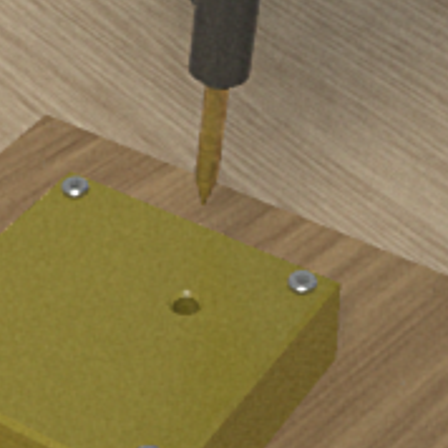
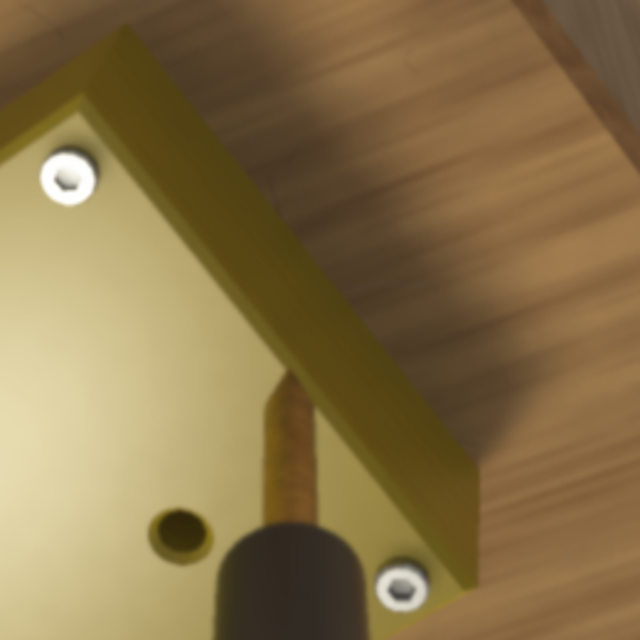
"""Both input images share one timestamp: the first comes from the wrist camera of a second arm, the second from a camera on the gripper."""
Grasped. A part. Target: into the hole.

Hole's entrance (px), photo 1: (185, 302)
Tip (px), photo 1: (203, 204)
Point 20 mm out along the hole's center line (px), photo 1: (183, 224)
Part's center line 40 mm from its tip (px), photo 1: (223, 35)
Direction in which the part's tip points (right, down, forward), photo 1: [-0.12, 0.75, 0.65]
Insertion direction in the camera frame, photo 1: [-0.02, 0.73, 0.68]
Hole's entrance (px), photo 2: (180, 536)
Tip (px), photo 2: (289, 371)
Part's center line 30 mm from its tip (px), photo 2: (290, 566)
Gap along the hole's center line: 3.9 mm
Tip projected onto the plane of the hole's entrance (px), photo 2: (293, 351)
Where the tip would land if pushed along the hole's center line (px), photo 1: (203, 219)
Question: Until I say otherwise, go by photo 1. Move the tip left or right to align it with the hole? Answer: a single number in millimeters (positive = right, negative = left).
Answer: -3.8
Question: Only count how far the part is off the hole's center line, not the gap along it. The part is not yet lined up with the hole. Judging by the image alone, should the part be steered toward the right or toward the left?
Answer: Toward the left
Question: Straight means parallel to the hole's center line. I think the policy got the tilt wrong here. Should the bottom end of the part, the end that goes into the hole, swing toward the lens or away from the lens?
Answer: away
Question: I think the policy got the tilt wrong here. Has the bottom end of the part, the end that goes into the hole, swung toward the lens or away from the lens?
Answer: toward
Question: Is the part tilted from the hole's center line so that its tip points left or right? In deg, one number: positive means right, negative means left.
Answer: -6
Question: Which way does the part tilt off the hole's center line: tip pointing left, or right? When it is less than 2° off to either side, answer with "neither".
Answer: Left
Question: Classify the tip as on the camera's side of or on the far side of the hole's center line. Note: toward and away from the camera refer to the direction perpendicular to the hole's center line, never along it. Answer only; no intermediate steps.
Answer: Far side
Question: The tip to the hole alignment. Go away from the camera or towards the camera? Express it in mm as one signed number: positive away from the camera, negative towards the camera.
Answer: -24.2
